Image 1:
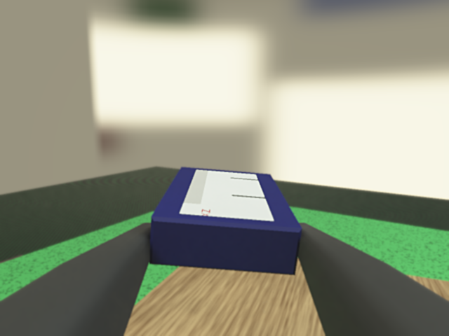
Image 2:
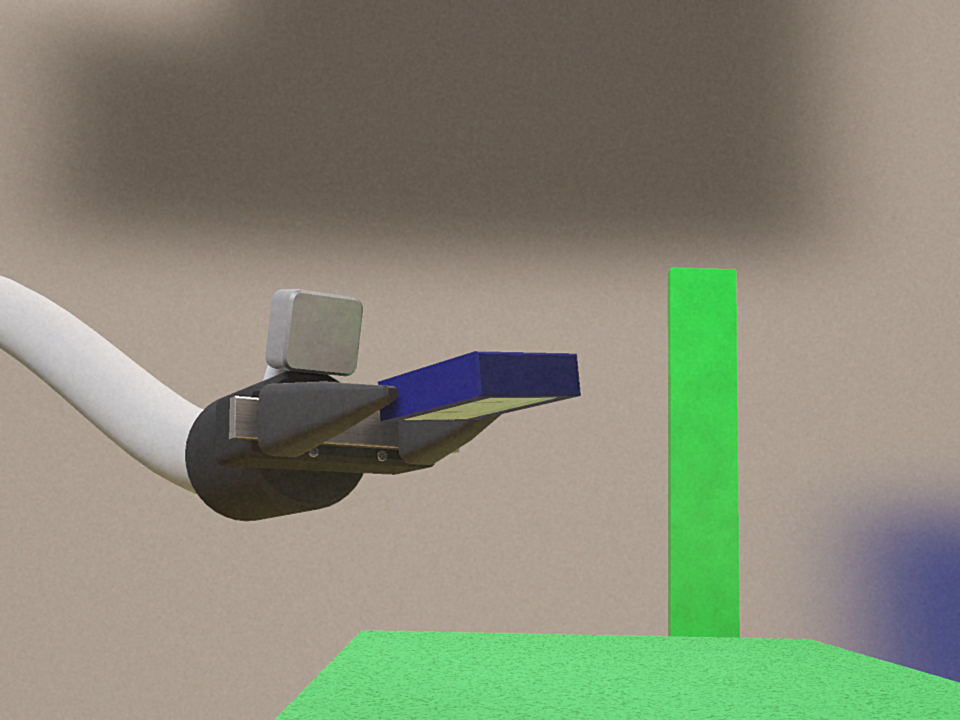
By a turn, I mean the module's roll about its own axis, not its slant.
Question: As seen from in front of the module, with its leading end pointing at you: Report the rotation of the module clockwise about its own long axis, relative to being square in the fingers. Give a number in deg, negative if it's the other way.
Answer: -5

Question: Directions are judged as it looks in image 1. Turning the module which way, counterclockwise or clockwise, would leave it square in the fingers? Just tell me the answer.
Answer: Counterclockwise

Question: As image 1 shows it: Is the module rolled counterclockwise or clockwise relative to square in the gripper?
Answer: Clockwise

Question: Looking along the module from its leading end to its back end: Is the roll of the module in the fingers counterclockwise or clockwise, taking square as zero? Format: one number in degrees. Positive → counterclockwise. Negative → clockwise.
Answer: 5
